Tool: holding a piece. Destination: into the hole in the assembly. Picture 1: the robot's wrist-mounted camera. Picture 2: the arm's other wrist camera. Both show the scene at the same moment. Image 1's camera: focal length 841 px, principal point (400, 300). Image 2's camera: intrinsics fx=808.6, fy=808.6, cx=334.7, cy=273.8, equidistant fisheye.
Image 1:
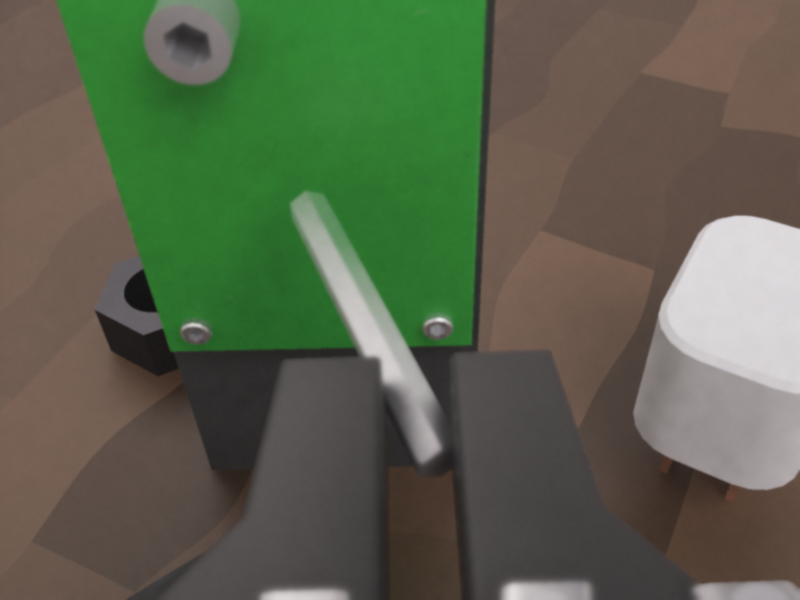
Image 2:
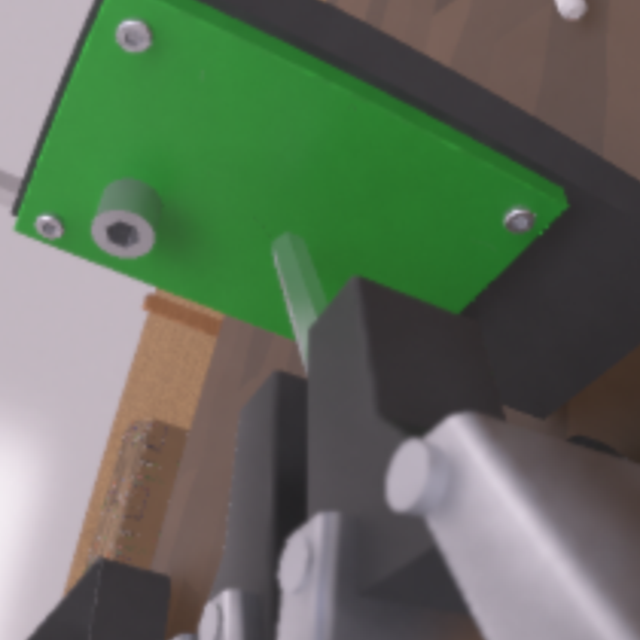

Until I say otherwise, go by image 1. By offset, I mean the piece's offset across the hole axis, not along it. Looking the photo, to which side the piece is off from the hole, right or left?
Right

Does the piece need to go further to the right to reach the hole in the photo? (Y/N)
N

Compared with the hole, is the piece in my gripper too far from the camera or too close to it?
It's too far from the camera.

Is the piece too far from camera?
Yes

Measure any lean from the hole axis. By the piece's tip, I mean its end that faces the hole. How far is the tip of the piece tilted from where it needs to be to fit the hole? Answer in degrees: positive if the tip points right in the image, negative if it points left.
-20.7°

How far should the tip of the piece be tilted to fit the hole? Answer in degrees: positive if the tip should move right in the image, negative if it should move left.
+20.7°

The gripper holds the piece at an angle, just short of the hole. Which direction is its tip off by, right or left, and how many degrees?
Left, 20.7 degrees
